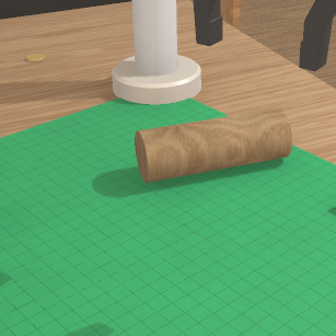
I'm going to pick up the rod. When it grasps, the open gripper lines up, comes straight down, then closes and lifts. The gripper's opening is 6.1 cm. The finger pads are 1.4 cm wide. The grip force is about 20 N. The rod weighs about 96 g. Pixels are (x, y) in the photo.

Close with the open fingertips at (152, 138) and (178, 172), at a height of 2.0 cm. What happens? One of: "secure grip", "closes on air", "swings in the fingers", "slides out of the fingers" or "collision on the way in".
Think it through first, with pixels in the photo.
Way in: clear.
The fingers overlap it by 2.1 cm from their tips.
Width at the pads: 4.1 cm
Once gripped, the pads press on it head-on.
Weight: about 96 g
Center of mass: (213, 144), 4.2 cm horizontally from the middle of where it's gripped
The pads can hold that.
Answer: secure grip
